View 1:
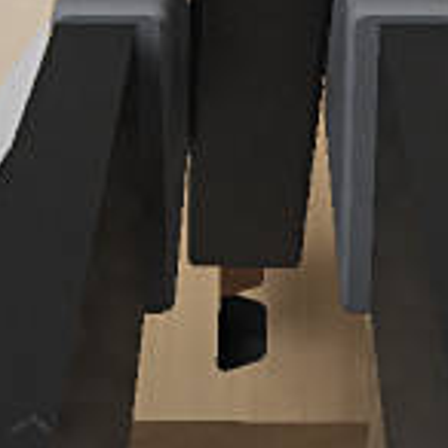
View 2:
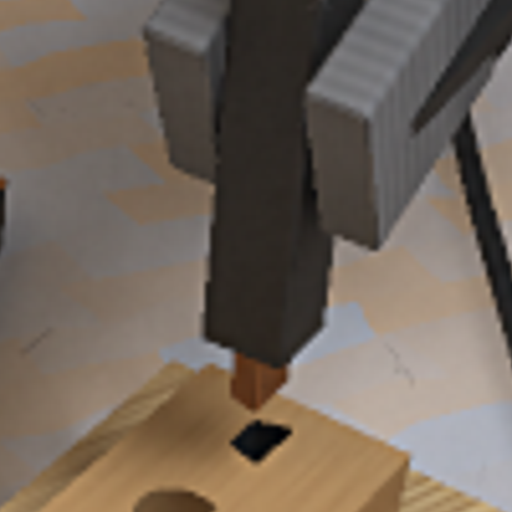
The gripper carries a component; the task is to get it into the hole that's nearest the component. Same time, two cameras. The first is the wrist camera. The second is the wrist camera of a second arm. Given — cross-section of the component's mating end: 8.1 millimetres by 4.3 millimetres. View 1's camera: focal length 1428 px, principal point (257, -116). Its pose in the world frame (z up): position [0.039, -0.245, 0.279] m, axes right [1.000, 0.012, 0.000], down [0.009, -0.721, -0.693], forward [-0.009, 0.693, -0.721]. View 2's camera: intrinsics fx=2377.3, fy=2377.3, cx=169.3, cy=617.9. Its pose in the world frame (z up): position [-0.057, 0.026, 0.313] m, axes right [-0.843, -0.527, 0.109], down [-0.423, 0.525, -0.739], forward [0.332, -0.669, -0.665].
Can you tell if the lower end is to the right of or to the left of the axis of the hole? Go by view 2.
left
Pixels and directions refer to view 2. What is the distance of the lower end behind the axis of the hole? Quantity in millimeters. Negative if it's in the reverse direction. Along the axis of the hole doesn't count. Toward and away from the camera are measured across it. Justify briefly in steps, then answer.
View 2: lower end at (256, 391), hole at (258, 439)
View 1: lower end at (241, 261), hole at (242, 330)
Let g be the gap along the axis, d the offset away from view 2's camera, and s the offset to the right in view 2
s ≈ -1.2 mm
In view 2 it looks 5.4 mm out along the axis: 0.8 g + 0.6 d = 5.4
In view 1 it looks 6.6 mm out along the axis: 0.44 g - 0.83 d - 0.35 s = 6.6
Solving: g = 8.8 mm, d = -2.8 mm
Final answer: -2.8
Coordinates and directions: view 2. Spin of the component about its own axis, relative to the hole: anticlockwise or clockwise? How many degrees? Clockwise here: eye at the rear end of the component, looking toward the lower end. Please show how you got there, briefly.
Across its lower end, its midline runs from (240, 384) to (273, 397)
Matched to the hole, that would run from (240, 384) to (272, 397)
So it's rolled about 1° anticlockwise
Final answer: anticlockwise, 1°
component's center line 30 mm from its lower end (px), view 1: (253, 76)
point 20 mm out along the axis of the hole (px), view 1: (240, 229)
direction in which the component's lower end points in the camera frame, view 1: [-0.04, 0.71, 0.71]
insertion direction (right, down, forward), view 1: [0.00, 0.69, 0.72]
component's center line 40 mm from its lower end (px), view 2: (290, 78)
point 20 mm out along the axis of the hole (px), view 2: (282, 299)
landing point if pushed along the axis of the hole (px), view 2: (246, 451)
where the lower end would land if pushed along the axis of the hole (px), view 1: (242, 304)
